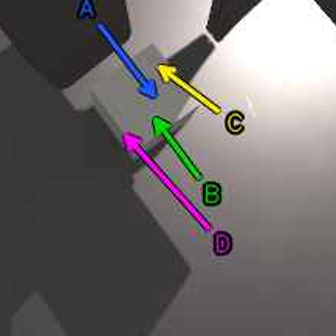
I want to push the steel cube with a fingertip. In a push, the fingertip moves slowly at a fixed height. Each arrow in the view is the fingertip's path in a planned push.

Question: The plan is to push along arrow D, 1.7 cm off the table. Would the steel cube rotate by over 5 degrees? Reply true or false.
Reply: true
